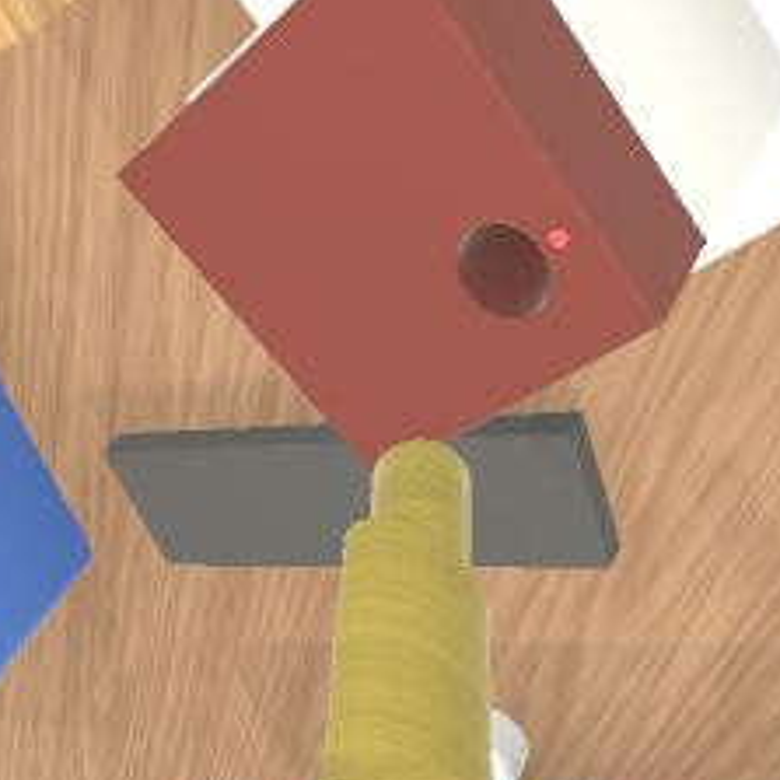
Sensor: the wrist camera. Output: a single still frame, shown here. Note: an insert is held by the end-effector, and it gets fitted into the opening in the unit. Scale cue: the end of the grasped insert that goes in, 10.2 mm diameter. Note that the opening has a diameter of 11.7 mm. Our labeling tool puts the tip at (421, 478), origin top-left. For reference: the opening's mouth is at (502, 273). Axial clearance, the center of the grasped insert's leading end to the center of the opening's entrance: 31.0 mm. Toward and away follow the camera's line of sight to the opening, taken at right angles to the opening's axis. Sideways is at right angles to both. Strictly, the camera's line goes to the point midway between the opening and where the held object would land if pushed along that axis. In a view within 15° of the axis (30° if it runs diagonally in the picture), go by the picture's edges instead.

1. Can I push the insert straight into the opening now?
Not yet. Swing the insert's tail end 18° left and 12° away from the camera, pivoting on its tip. Shift the insert 4.7 mm left and 2.7 mm towards the camera. Then push it straight in.
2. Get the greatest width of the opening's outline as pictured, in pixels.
106 px
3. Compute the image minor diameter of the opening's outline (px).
84 px
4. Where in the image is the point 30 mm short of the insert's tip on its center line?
(414, 687)
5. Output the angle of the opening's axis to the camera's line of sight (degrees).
38°
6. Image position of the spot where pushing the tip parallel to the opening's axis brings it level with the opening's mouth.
(525, 315)
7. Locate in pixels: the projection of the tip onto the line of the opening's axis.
(393, 435)
